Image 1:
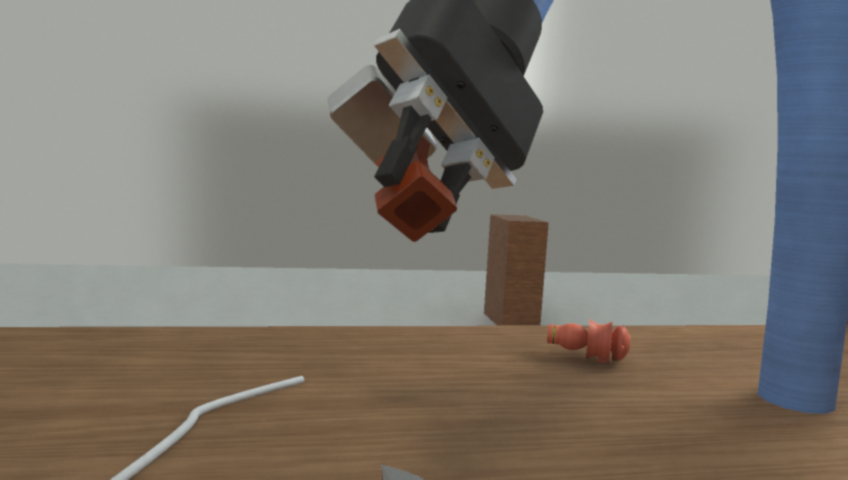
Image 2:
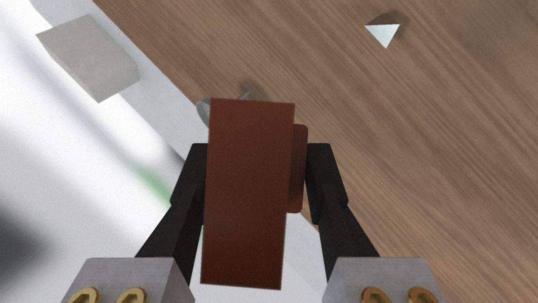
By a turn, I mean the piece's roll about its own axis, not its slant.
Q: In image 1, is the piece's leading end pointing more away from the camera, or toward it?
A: toward

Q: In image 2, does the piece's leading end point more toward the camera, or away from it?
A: away

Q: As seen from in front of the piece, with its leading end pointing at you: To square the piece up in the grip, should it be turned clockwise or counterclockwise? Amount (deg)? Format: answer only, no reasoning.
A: clockwise, 4 degrees
